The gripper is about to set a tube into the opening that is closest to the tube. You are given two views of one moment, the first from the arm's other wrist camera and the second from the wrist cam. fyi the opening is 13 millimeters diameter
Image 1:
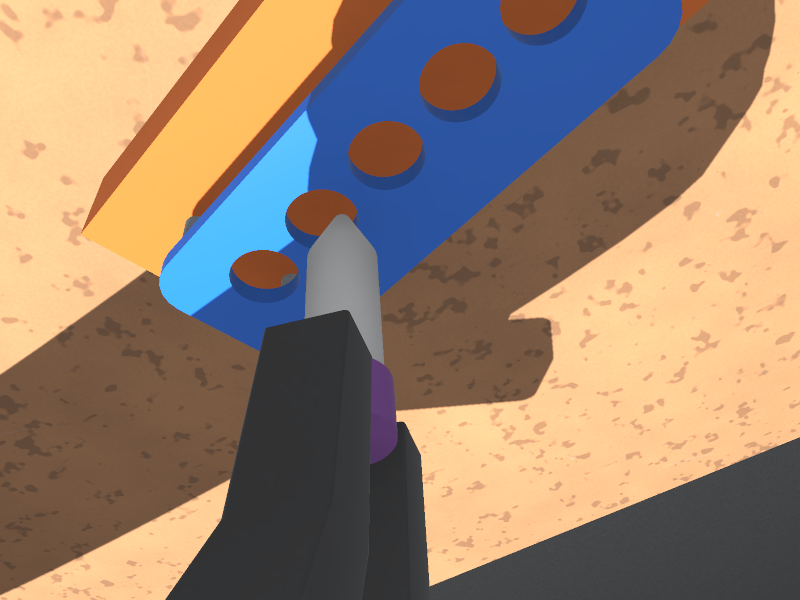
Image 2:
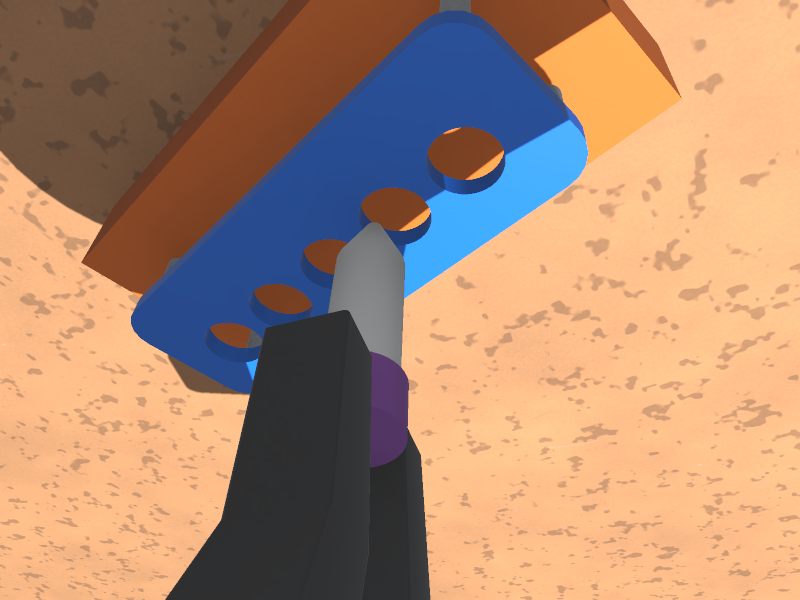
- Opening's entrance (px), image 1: (322, 220)
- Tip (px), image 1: (342, 220)
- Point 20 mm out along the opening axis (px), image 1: (324, 295)
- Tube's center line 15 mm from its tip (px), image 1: (342, 280)
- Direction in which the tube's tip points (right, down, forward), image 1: [-0.07, -0.71, 0.70]
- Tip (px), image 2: (374, 228)
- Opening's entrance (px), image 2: (394, 217)
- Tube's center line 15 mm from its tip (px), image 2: (368, 284)
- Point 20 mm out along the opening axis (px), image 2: (385, 297)
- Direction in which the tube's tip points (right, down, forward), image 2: [0.03, -0.67, 0.74]
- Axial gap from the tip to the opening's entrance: 2.0 mm
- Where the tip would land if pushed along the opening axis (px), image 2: (375, 221)
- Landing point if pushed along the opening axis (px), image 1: (341, 214)
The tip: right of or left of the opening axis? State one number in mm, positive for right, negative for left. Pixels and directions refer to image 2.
-3.3
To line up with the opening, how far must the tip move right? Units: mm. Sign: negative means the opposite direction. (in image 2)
3.3
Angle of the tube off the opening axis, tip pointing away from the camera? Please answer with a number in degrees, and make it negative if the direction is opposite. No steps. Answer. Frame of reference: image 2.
3
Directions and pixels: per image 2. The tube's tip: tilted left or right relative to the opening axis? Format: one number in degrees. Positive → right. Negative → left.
-2
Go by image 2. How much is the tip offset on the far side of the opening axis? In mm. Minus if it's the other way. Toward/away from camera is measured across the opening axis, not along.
1.5
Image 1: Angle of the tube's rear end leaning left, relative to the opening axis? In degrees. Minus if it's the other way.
2
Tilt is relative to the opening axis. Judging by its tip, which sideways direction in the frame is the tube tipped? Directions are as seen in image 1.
Right
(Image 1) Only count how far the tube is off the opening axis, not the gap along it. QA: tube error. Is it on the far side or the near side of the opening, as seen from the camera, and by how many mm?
Near side, 1.2 mm
